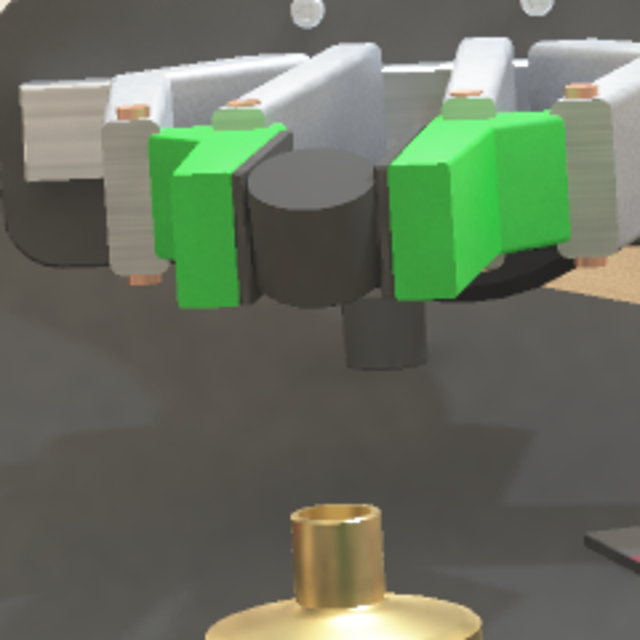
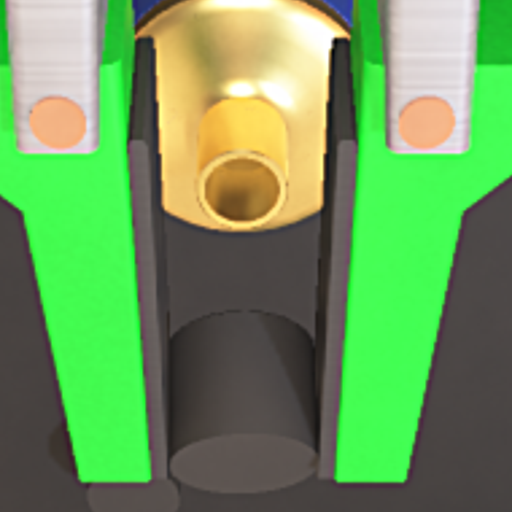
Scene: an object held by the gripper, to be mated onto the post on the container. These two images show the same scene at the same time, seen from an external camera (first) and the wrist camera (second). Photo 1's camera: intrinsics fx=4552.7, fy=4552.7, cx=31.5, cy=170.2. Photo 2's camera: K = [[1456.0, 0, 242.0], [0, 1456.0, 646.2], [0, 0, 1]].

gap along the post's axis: 29.4 mm
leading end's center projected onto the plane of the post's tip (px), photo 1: [335, 510]
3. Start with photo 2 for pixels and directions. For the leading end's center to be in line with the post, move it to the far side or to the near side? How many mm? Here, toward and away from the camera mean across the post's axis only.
1.4 mm to the far side
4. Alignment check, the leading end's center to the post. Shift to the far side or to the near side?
far side
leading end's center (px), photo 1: [320, 277]
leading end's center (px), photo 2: [239, 345]
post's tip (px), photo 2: [242, 190]
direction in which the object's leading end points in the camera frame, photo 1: [0.10, 0.88, 0.47]
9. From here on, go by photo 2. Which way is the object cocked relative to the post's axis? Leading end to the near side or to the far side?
near side
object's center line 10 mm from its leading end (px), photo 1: [314, 206]
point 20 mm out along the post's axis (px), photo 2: [242, 299]
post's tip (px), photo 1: [335, 512]
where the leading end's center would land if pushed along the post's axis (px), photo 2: [240, 180]
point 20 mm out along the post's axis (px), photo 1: [325, 353]
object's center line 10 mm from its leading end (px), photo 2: [243, 430]
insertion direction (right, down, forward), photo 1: [0.07, 0.99, 0.13]
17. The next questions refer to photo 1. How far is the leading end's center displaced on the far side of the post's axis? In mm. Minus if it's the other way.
1.4
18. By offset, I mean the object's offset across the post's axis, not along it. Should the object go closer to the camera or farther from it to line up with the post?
Closer
